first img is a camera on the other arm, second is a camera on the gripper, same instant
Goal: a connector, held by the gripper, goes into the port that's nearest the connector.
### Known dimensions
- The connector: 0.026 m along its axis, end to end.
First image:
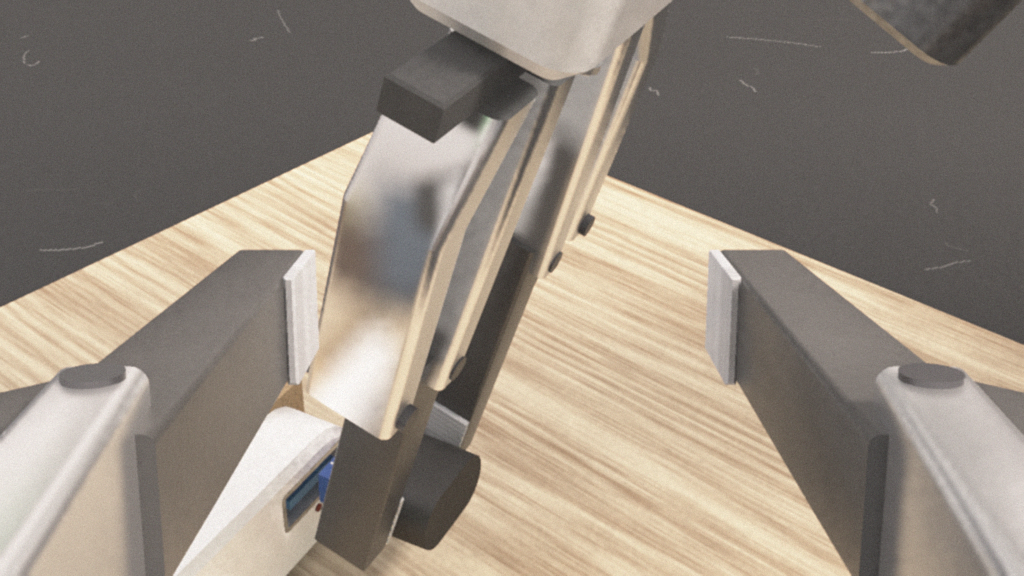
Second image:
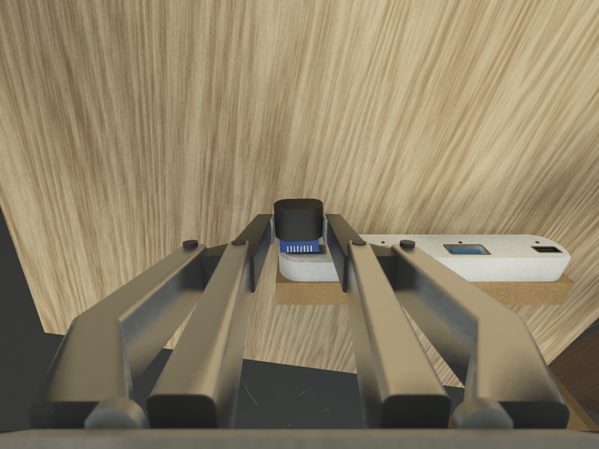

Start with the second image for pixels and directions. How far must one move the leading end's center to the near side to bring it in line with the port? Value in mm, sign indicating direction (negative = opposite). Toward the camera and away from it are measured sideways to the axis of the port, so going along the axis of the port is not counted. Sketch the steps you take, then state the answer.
The second image: leading end at (299, 248), port at (306, 249)
The first image: leading end at (345, 458), port at (315, 483)
Let g be the gap along the axis, d the offset away from the second image's camera, and s the offset to the right in the second image
s ≈ -3.6 mm
In the second image it looks 0.5 mm out along the axis: 0.82 g + 0.57 d + 0.01 s = 0.5
In the first image it looks -7.2 mm across the axis (down is positive): 0.65 d + 0.76 s = -7.2
Solving: g = 5.4 mm, d = -6.9 mm
Final answer: -6.9
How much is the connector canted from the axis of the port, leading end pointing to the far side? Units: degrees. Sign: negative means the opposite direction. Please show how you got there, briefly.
If it were straight, the connector would be seen about 55° from end-on
It's seen about 57° from end-on
Its rear end leans 57 - 55 = 2° to the far side, so its leading end points to the near side
Final answer: -2
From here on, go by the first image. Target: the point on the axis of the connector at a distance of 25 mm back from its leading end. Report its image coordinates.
(449, 500)
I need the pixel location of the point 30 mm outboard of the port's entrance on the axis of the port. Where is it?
(436, 533)
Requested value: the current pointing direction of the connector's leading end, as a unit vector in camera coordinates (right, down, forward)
[-0.90, -0.30, 0.33]
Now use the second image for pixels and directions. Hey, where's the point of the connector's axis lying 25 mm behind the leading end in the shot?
(298, 205)
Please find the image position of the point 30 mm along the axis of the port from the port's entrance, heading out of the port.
(306, 201)
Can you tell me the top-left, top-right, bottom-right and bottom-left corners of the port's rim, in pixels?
(288, 245), (323, 245), (325, 253), (287, 253)
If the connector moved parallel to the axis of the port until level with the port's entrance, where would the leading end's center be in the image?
(299, 256)
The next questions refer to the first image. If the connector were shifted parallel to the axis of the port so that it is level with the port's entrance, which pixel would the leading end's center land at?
(324, 449)
